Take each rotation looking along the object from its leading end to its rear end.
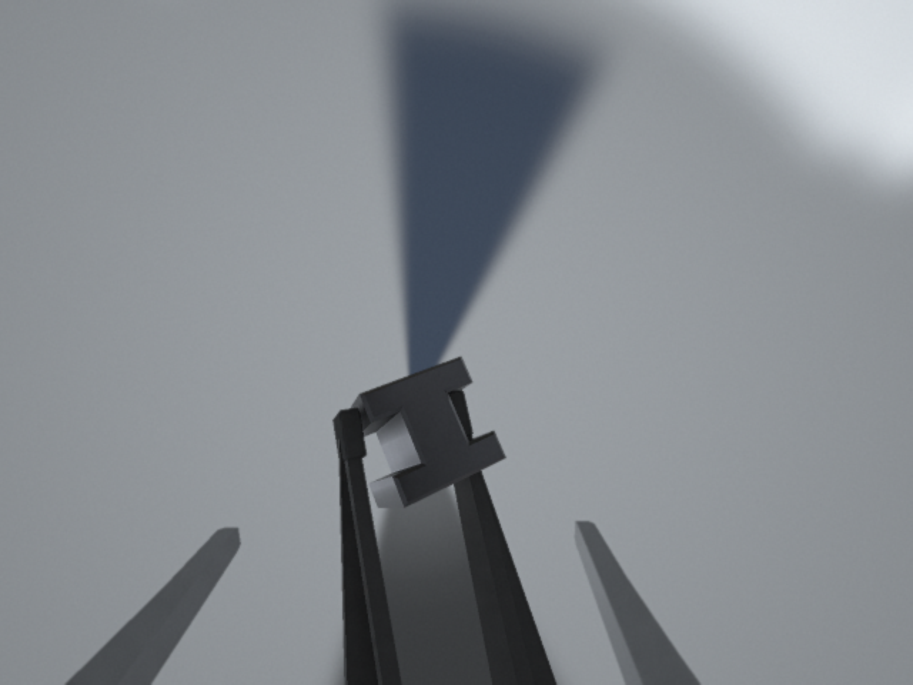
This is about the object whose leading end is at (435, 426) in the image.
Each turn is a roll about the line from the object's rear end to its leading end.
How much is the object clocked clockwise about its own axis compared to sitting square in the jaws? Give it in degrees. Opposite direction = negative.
-12
